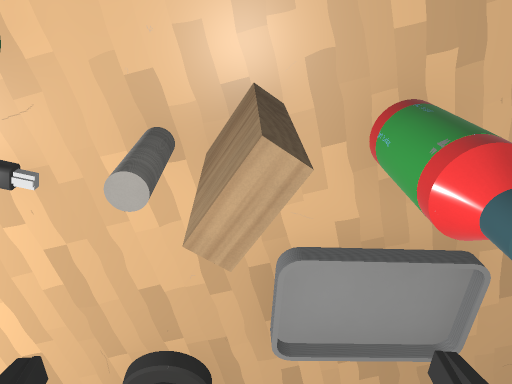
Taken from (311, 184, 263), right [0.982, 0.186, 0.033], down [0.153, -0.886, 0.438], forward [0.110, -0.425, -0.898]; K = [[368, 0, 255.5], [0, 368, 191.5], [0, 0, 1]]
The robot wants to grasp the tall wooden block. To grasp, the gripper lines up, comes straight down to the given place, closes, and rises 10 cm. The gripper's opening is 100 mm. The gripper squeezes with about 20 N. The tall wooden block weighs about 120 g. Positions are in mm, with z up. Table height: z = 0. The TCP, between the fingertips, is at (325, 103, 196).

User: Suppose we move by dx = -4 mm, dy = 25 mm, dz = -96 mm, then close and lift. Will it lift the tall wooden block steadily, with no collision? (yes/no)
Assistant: yes

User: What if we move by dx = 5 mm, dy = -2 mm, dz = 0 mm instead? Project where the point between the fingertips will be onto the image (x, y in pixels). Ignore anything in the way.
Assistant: (259, 370)

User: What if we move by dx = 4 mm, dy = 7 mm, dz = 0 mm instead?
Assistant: (261, 345)
